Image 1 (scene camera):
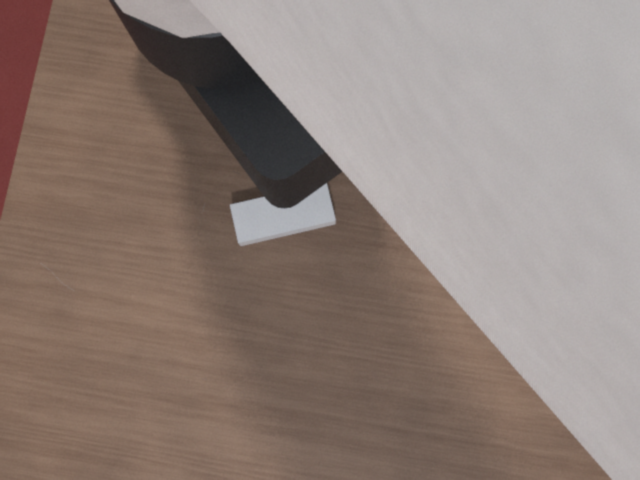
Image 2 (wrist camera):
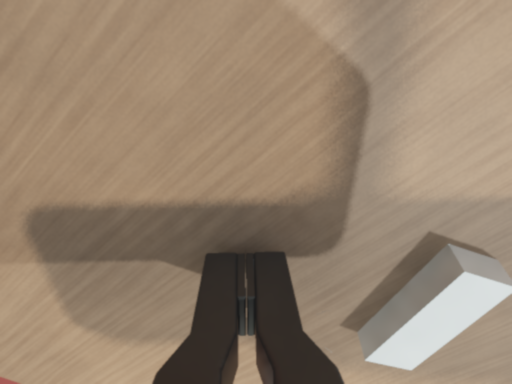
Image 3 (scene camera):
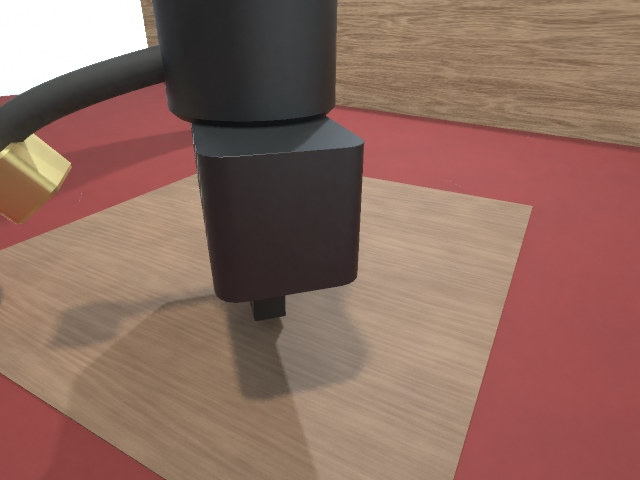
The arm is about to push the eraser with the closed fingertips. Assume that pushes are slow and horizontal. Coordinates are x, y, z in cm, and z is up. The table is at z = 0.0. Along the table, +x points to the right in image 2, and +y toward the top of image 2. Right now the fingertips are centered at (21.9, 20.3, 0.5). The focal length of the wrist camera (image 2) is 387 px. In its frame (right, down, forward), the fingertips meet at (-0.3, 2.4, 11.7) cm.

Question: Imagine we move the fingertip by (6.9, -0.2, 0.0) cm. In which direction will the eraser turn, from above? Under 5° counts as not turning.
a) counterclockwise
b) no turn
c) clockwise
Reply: c
